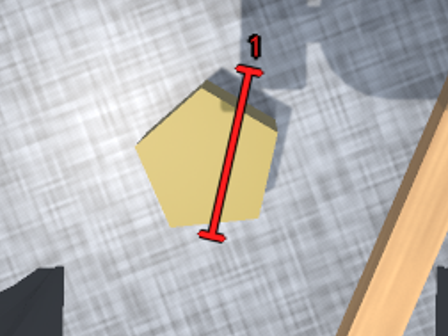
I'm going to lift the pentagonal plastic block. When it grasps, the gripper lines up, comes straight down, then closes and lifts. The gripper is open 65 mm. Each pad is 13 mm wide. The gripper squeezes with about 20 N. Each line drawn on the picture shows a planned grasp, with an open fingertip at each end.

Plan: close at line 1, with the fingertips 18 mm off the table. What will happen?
It's held firmly, and lifts cleanly.
